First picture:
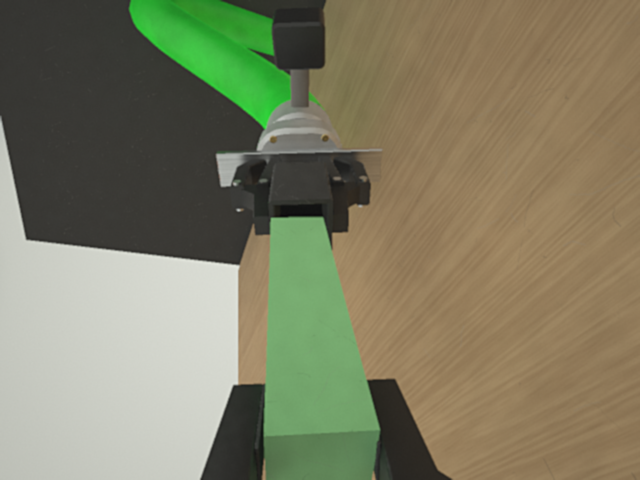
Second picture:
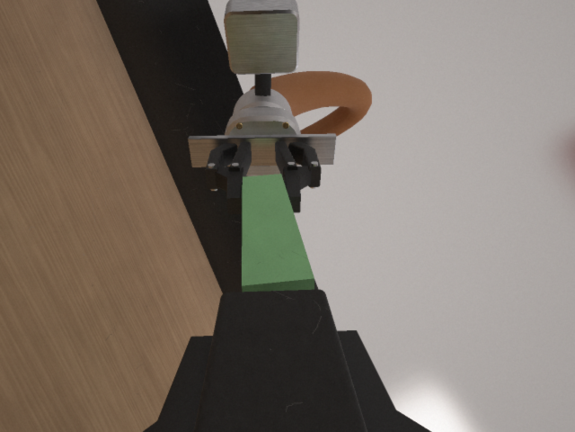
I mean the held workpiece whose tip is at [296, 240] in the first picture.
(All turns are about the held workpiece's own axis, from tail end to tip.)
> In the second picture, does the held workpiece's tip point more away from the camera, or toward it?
toward
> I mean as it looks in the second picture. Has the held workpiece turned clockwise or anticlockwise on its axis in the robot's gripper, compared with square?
anticlockwise
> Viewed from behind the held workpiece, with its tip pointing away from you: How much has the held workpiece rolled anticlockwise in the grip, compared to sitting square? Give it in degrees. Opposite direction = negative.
-3
